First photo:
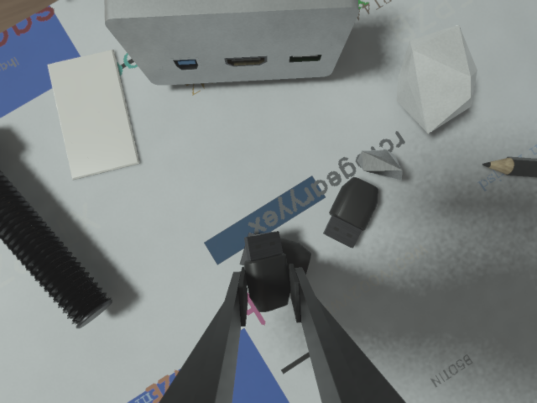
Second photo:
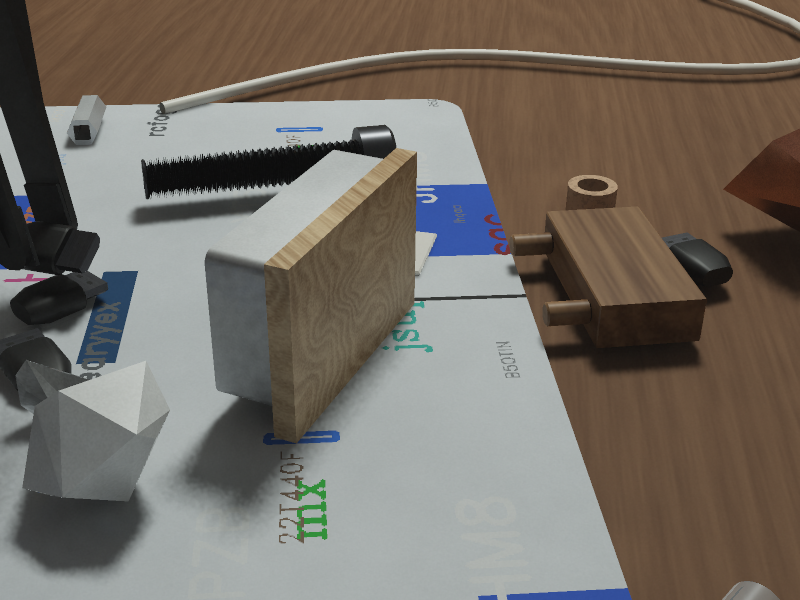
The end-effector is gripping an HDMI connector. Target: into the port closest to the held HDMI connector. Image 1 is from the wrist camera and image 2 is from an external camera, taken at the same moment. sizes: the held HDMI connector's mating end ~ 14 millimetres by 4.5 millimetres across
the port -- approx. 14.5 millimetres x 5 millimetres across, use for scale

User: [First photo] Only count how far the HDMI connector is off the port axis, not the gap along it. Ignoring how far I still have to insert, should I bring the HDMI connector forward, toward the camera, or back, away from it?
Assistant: I should bring it forward.

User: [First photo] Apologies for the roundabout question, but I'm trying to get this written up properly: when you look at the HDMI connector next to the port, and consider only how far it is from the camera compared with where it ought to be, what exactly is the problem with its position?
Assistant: It's too far from the camera

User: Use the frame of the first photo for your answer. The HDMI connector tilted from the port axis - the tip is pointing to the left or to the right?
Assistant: Left

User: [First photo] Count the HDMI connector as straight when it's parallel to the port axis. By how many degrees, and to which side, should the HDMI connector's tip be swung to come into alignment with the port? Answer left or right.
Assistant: 6.3 degrees, right

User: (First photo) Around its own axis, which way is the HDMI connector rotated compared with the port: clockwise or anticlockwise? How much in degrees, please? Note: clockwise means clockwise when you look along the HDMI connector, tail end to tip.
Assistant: Clockwise, 28.2°
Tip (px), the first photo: (260, 234)
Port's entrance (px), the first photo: (246, 61)
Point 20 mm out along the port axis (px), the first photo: (249, 112)
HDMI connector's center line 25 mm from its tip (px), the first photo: (271, 298)
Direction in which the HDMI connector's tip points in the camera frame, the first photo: [-0.17, -0.98, 0.05]
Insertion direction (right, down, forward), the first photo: [-0.06, -1.00, 0.07]
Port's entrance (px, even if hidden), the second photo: (277, 285)
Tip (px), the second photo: (91, 254)
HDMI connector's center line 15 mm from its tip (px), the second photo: (50, 248)
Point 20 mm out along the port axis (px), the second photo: (219, 272)
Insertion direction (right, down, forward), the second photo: [0.91, 0.21, -0.34]
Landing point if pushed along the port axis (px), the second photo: (275, 299)
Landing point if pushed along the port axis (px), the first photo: (250, 66)
